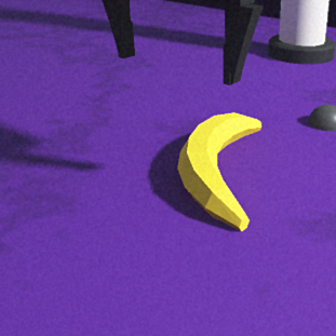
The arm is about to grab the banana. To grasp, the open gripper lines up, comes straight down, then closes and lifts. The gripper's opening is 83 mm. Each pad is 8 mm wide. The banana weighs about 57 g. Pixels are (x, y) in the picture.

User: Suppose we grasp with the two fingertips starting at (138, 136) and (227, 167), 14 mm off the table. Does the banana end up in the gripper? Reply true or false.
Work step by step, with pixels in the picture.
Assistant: Way in: clear.
The fingers overlap it by 9 mm from their tips.
They meet a corner or a slope.
That's too steep for friction to hold.
Answer: false
